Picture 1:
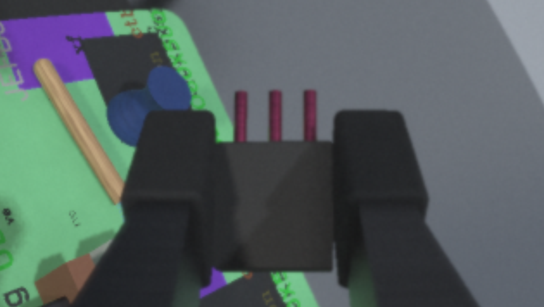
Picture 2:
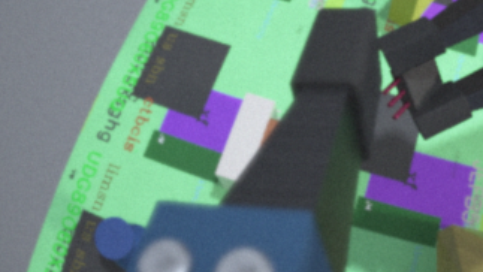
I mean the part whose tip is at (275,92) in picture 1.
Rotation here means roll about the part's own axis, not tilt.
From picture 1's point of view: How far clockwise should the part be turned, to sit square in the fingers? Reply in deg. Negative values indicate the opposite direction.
4.2
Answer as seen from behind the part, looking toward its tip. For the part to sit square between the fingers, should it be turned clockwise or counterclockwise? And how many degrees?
4.2° clockwise
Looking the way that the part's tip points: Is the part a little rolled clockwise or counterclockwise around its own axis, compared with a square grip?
counterclockwise
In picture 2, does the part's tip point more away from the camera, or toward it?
toward
